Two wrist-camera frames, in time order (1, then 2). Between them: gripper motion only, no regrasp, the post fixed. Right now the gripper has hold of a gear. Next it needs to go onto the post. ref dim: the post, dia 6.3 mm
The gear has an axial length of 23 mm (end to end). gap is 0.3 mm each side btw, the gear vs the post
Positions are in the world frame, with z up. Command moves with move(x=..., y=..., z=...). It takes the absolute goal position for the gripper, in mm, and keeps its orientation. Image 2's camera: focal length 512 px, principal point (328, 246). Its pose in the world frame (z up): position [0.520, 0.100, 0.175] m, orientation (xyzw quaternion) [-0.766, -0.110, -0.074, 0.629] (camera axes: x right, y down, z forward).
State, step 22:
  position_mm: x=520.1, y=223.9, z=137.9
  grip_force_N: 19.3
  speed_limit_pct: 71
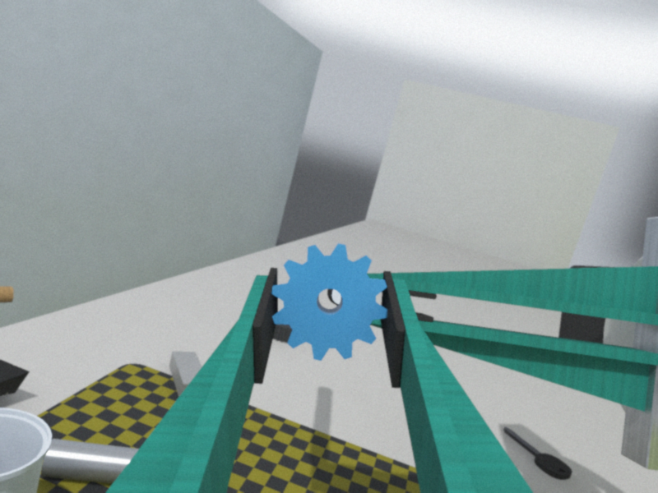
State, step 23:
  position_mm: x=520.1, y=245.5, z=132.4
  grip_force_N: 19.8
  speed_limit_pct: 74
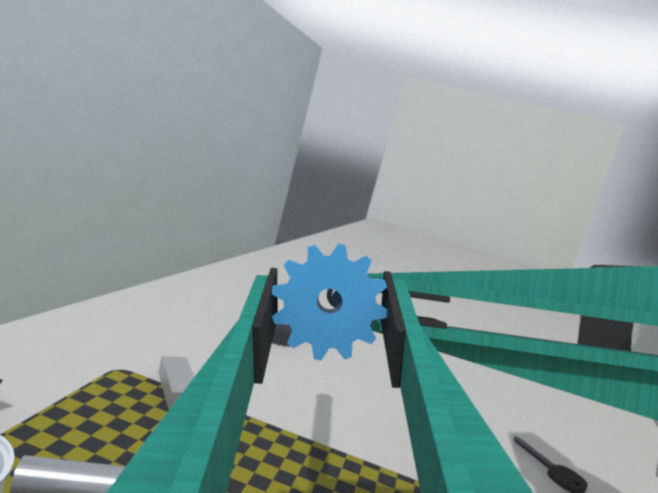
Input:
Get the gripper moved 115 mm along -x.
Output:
move(x=405.1, y=245.5, z=132.4)

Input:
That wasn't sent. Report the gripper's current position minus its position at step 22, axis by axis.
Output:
x=0.0, y=21.6, z=-5.5
